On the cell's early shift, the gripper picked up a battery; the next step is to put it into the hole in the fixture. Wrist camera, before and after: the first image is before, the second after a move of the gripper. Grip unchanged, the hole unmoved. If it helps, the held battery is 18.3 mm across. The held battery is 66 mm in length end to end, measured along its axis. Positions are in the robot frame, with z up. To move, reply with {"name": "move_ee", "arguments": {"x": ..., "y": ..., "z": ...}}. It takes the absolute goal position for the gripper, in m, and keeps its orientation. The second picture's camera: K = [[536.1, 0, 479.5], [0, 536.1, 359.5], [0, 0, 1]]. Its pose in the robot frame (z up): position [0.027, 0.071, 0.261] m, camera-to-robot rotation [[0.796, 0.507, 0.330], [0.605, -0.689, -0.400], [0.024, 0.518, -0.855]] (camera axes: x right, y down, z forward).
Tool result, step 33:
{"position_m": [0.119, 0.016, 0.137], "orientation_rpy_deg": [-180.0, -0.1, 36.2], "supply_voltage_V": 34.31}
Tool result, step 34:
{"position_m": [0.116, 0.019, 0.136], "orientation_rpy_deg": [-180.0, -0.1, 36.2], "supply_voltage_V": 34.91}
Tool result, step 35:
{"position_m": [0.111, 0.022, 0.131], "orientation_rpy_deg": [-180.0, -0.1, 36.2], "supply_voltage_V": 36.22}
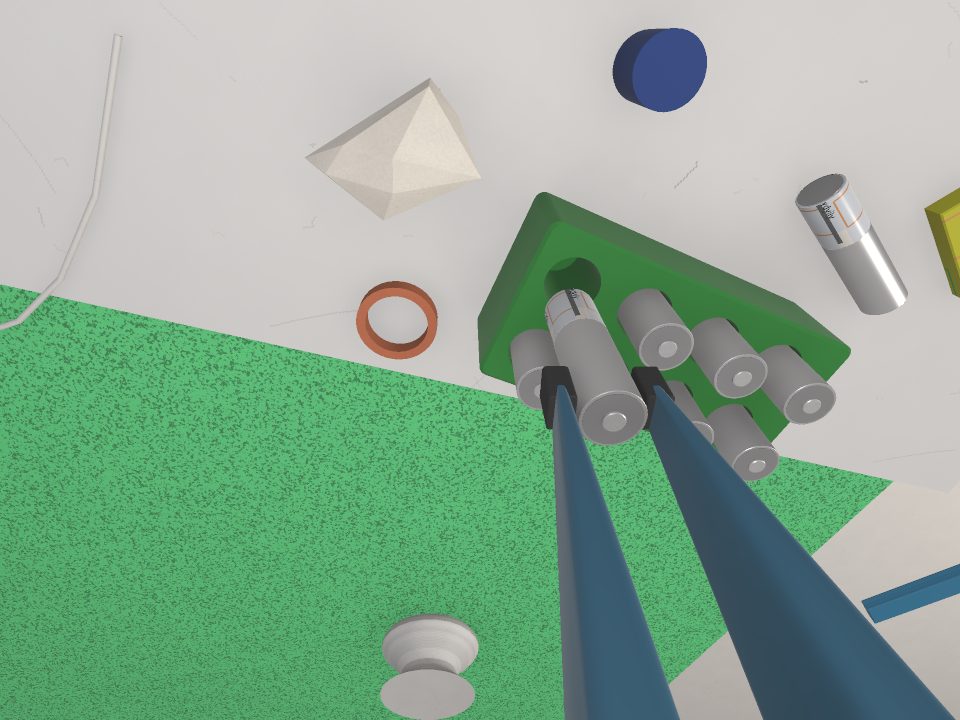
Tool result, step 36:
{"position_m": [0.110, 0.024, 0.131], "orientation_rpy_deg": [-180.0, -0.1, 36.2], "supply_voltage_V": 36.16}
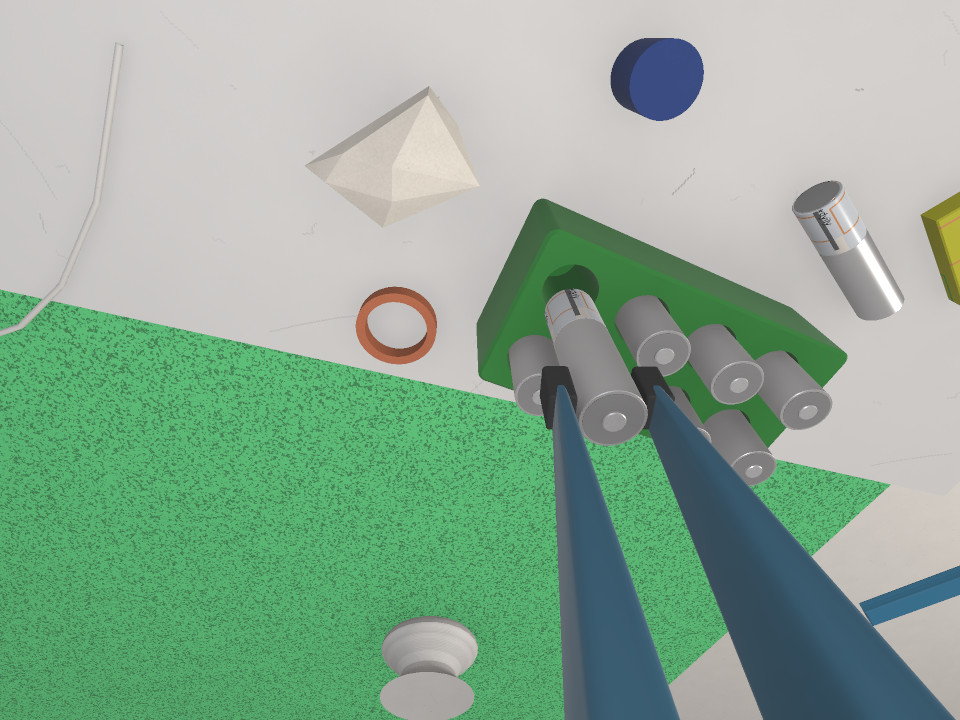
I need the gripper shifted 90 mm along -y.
{"name": "move_ee", "arguments": {"x": 0.110, "y": -0.066, "z": 0.131}}
